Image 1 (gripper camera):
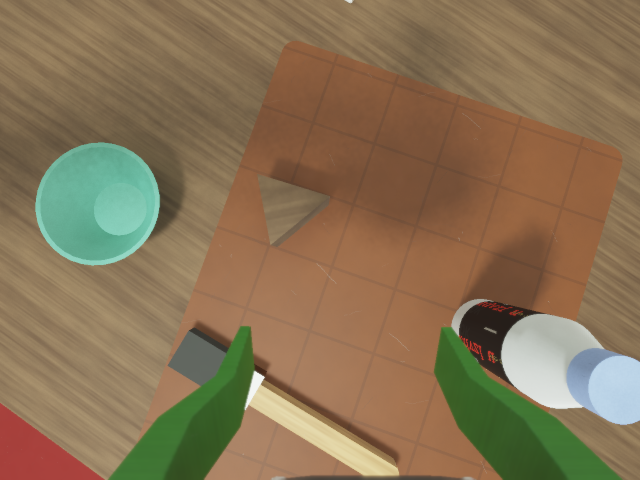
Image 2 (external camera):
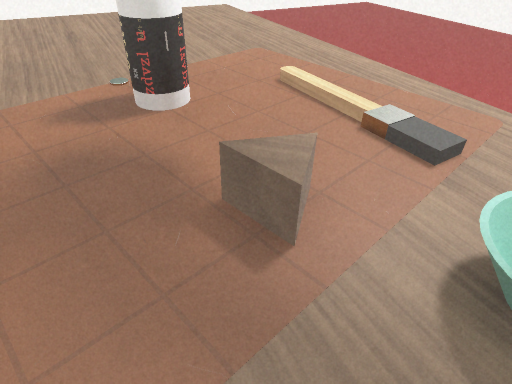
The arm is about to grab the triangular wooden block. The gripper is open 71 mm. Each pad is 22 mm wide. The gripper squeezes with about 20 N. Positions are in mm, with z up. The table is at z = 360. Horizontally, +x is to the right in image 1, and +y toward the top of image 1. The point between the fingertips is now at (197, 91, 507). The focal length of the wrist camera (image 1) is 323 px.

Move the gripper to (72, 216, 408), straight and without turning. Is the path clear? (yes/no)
yes

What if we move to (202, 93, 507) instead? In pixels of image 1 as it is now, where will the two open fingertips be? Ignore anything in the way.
(264, 345) and (448, 345)

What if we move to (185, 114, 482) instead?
(238, 286) and (390, 286)

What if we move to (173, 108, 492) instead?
(204, 301) and (366, 302)

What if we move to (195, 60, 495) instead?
(253, 419) and (424, 420)
